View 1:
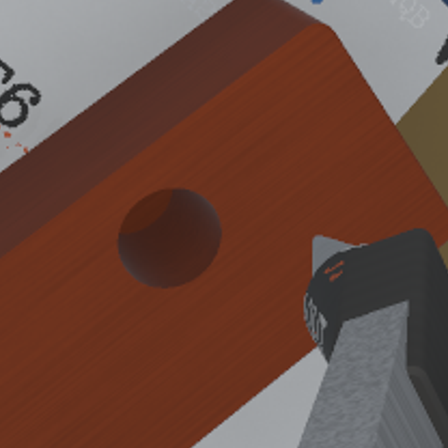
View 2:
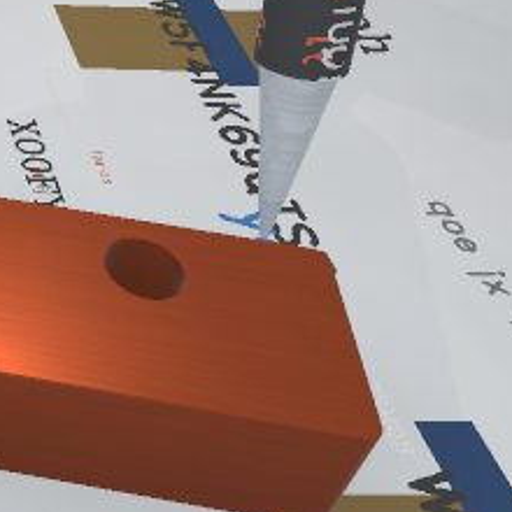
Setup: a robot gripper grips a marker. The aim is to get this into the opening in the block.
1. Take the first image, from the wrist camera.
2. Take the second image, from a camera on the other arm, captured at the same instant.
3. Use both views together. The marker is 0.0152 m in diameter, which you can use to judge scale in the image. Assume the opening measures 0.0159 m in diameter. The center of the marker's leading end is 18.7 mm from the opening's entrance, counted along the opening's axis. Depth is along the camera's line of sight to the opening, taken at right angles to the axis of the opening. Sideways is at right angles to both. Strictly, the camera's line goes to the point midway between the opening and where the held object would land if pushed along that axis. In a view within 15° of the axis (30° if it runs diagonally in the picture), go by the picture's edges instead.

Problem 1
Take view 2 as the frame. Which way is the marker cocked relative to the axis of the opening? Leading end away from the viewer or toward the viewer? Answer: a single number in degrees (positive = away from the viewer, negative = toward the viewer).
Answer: -9.6

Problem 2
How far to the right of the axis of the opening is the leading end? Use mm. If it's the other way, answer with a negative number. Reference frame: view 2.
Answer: +16.7

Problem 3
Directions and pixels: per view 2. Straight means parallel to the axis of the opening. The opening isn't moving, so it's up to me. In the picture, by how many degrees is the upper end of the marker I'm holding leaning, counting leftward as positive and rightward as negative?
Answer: 10.4°

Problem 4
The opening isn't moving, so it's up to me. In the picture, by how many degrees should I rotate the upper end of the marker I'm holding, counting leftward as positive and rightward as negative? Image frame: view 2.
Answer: -10.4°
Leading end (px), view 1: x=318, y=240
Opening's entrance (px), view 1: x=170, y=238
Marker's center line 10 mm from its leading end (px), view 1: x=330, y=256
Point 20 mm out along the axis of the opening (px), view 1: x=212, y=285
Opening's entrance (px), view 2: x=144, y=268
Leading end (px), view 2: x=263, y=236
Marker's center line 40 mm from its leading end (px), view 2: x=306, y=35
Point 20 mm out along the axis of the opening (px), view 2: x=173, y=195
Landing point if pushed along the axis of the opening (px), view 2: x=231, y=303
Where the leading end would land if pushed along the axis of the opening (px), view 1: x=273, y=200

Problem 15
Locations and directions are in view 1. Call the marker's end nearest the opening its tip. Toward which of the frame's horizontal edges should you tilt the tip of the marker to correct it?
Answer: Toward the top edge

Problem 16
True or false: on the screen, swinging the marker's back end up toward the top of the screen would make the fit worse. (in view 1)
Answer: True
